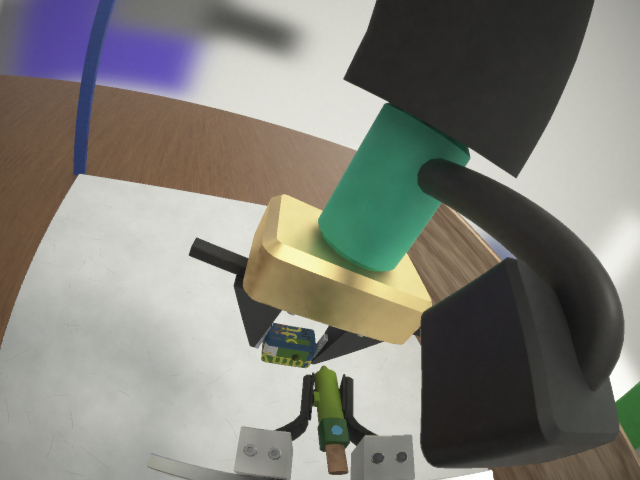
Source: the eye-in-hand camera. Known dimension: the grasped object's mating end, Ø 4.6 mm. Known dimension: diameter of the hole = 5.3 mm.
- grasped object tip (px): (323, 367)
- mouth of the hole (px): (295, 357)
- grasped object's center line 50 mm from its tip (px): (338, 471)
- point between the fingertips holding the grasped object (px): (327, 381)
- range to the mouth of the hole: 17.2 cm
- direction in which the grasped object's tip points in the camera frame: [-0.09, -0.43, 0.90]

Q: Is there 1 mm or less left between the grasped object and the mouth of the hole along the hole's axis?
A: no
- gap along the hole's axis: 26 mm
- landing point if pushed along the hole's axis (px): (318, 329)
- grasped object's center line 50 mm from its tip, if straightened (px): (338, 471)
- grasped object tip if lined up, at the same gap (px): (297, 395)

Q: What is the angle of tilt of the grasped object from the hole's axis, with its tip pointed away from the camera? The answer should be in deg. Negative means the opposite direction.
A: 0

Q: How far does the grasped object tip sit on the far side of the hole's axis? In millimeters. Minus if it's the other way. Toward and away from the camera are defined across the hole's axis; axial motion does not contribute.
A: -20

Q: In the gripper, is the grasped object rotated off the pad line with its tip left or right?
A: left
